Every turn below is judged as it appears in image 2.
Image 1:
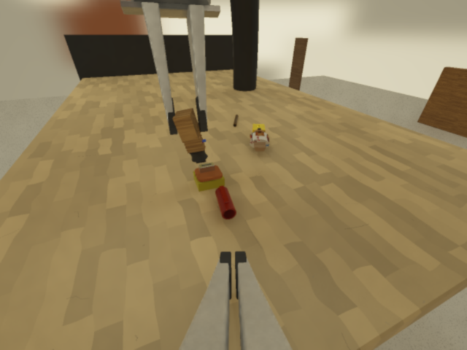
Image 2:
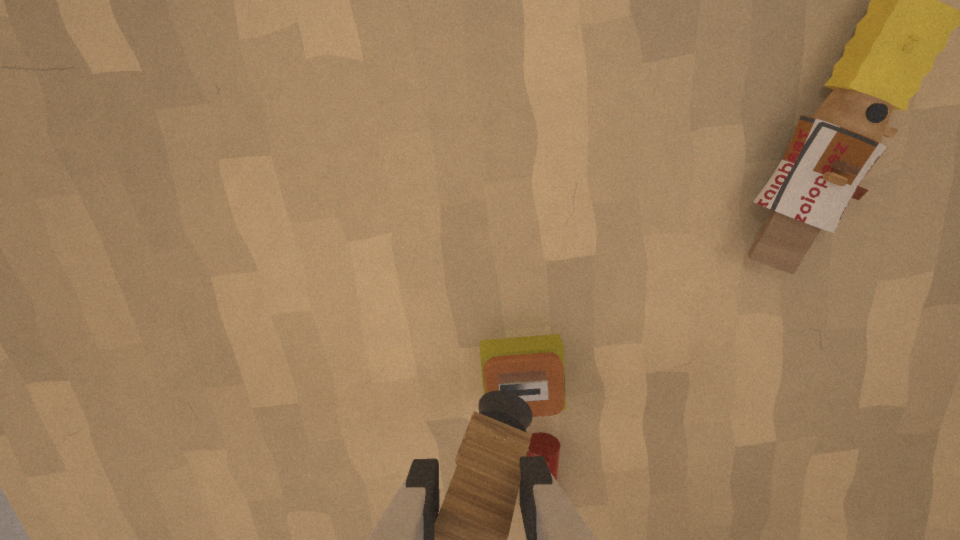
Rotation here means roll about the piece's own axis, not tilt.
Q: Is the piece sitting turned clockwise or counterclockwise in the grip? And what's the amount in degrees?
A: clockwise, 18°
